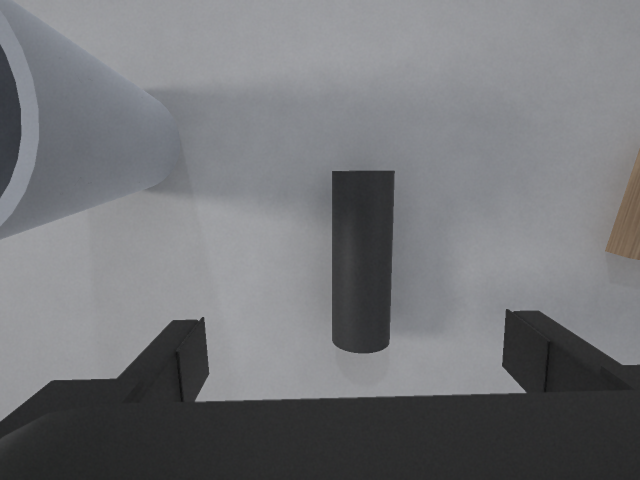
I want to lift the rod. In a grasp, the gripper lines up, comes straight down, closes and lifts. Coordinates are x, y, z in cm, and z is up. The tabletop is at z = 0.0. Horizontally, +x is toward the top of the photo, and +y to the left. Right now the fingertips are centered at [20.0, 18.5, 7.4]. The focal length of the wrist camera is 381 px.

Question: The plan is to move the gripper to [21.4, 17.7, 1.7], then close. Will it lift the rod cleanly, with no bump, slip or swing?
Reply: Yes

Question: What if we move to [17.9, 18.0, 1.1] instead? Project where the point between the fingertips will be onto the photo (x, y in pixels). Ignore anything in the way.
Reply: [352, 323]

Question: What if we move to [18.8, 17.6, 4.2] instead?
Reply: [368, 332]
